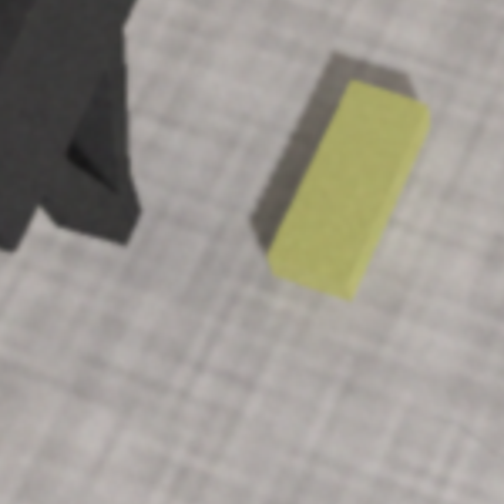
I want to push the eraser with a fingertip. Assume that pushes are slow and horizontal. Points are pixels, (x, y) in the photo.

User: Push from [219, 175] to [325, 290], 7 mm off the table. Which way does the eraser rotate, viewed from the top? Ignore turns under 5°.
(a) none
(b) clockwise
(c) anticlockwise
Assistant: c
